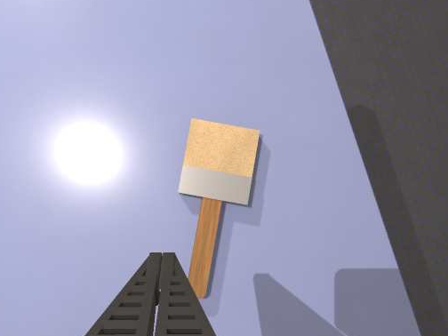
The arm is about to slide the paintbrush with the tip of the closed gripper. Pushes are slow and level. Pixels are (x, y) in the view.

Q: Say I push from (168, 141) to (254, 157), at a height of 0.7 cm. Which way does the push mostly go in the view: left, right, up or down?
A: right

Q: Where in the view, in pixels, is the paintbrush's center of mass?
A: (213, 189)

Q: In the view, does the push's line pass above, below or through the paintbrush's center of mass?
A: Above it

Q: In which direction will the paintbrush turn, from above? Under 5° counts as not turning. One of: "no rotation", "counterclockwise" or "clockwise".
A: clockwise
